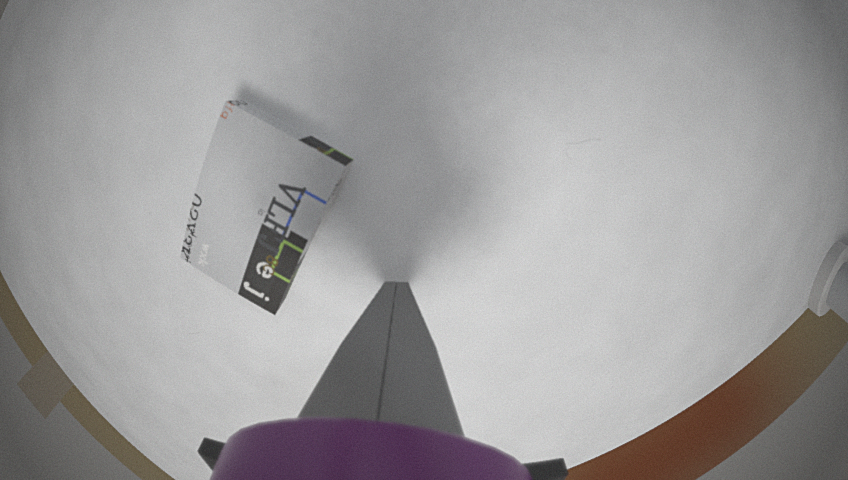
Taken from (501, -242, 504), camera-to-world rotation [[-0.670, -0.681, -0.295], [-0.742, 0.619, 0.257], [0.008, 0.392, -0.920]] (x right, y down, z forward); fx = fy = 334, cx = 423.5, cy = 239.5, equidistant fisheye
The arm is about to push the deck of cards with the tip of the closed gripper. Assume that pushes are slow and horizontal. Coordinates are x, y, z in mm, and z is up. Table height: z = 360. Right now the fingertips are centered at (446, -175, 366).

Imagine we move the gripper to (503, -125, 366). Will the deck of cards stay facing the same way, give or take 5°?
No

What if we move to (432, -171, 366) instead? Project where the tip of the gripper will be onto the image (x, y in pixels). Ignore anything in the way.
(409, 312)
